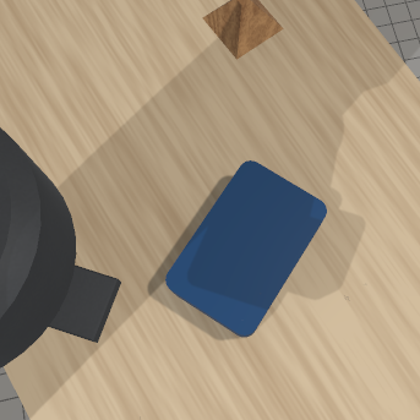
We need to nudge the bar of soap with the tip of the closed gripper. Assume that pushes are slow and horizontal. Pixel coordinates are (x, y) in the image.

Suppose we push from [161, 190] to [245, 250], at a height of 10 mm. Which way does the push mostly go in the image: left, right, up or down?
right

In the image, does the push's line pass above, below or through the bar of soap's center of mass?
Through it

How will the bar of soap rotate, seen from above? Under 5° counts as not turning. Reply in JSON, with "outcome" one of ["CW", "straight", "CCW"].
{"outcome": "straight"}
